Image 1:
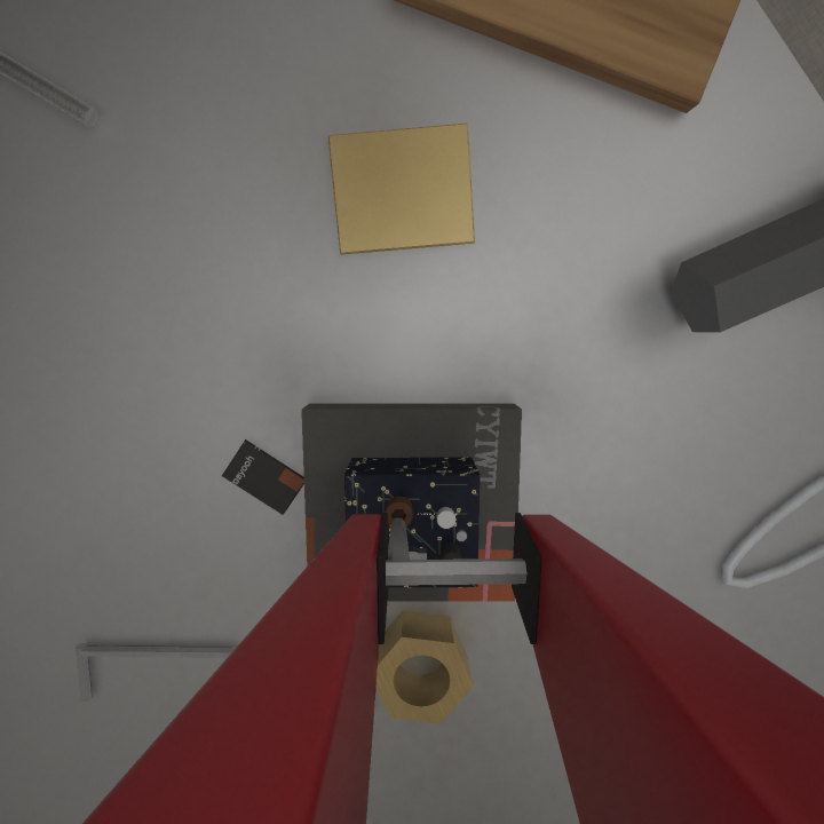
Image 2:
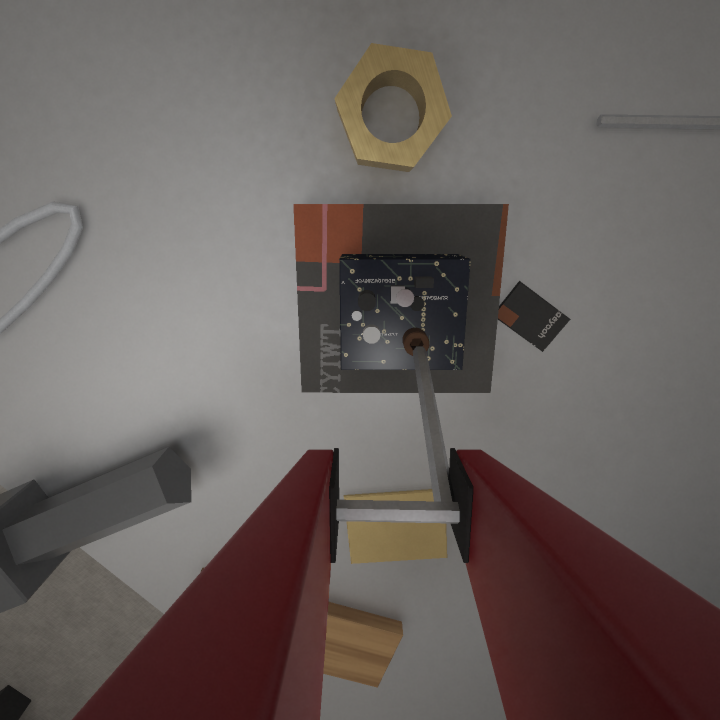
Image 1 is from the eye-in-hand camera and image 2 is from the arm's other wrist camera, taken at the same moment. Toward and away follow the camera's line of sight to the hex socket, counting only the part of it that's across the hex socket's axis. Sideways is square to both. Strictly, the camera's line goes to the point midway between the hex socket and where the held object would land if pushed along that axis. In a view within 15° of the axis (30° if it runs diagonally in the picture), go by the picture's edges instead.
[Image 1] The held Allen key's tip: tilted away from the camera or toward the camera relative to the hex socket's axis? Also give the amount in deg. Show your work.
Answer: Tip at (398, 524)
50 mm back along its center line: (398, 553)
If it were straight, that would be at (393, 606)
The difference has a component of 50.3 px toward the camera
At about 4.03 px/mm, that's 50.3 / 4.03 = 12.5 mm
Its back end leans asin(12.5 / 50) = 14° that way, so its tip points away from the camera
Answer: away, 14 deg

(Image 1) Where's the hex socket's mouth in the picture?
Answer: (398, 515)

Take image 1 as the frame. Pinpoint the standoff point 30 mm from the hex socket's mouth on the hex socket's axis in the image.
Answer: (396, 553)

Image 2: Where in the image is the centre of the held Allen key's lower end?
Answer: (419, 351)

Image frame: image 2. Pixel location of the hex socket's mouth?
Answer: (416, 344)

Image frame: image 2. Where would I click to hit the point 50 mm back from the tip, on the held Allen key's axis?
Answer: (436, 450)

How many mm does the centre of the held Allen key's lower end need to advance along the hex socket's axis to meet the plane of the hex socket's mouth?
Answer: 8.2 mm

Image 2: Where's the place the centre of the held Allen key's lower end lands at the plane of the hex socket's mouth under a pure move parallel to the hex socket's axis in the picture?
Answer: (416, 344)

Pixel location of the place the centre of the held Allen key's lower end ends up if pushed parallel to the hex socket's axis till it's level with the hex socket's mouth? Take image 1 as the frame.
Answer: (398, 515)

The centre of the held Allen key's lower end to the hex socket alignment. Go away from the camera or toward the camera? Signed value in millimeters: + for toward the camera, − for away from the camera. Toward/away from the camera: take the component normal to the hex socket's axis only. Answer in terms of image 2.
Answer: 0.1
